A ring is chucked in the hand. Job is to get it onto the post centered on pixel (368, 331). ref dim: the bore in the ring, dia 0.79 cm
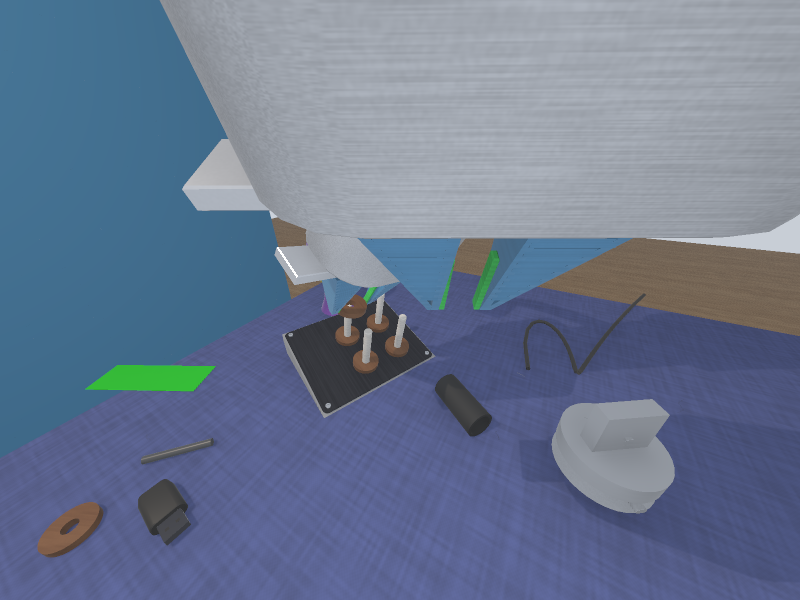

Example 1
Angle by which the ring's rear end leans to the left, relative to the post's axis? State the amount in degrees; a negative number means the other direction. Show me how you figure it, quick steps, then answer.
Leading end at (350, 307)
10 mm back along its center line: (351, 298)
If it were straight, that would be at (350, 298)
The difference has a component of 1.5 px to the right
At about 1.33 px/mm, that's 1.5 / 1.33 = 1.1 mm
Its rear end leans asin(1.1 / 10) = 6° that way, so its leading end points to the left
Answer: -6
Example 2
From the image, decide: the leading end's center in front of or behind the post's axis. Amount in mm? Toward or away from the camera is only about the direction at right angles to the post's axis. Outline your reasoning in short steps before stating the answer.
Leading end at (350, 307), post at (368, 331)
Gap along the axis ≈ 29.1 mm
Pushed straight on, it lands at (349, 332)
Its miss has a component of 2.1 px toward the viewer
Scale that way ≈ 0.88 px/mm
Offset = 2.1 / 0.88 = 2.4 mm
Answer: In front, 2.4 mm
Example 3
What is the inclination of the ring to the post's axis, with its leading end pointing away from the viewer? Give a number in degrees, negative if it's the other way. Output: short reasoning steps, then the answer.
Leading end at (350, 307)
10 mm back along its center line: (351, 298)
If it were straight, that would be at (350, 298)
The difference has a component of 0.6 px away from the viewer
At about 0.87 px/mm, that's 0.6 / 0.87 = 0.7 mm
Its rear end leans asin(0.7 / 10) = 4° that way, so its leading end points toward the viewer
Answer: -4
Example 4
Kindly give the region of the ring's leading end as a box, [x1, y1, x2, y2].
[334, 298, 365, 318]
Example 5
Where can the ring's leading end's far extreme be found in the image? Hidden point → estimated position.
(351, 298)
